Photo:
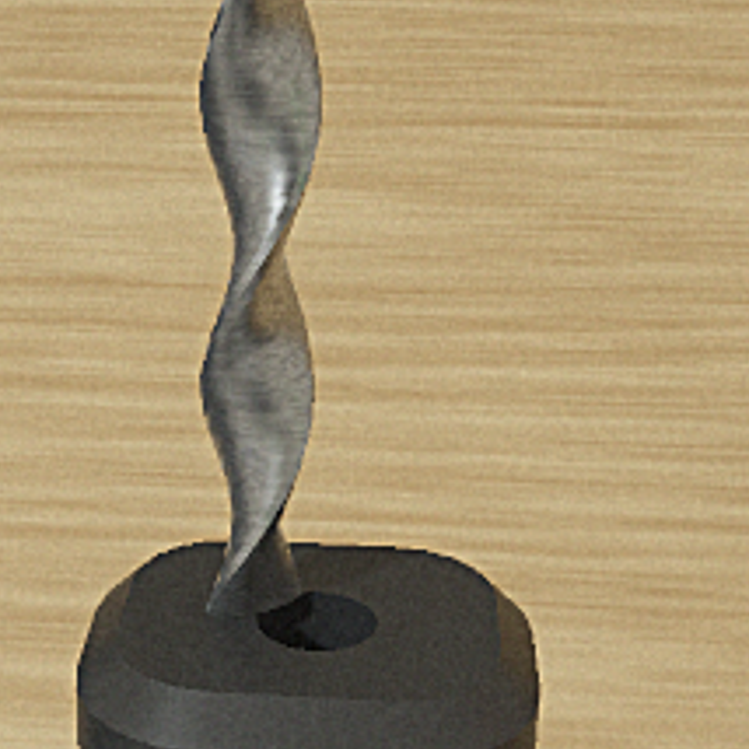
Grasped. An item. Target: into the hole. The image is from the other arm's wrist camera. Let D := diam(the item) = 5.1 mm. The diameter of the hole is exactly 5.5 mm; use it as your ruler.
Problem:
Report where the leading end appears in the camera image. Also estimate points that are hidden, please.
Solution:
[254, 600]

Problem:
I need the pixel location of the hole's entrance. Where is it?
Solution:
[316, 620]

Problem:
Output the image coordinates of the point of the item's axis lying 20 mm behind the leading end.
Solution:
[259, 180]

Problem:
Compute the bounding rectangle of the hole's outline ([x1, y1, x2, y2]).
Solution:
[256, 592, 376, 651]

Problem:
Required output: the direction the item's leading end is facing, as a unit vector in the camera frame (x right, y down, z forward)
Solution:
[-0.01, 0.92, 0.40]

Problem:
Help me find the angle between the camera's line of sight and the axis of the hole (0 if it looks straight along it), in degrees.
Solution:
61°

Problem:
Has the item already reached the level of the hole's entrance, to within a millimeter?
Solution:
yes

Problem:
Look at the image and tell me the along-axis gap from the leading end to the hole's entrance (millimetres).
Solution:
0.1 mm

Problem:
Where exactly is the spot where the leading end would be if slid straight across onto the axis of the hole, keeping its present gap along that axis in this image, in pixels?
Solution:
[316, 617]

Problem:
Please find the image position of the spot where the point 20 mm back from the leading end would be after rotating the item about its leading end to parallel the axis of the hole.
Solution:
[259, 180]

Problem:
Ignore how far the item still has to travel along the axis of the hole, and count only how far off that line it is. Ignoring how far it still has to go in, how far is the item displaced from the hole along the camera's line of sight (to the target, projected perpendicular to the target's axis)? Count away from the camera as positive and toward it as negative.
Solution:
+1.5 mm

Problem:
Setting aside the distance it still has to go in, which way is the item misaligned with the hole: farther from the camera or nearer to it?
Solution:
Farther

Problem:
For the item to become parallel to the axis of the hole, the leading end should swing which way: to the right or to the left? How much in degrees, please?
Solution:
0°
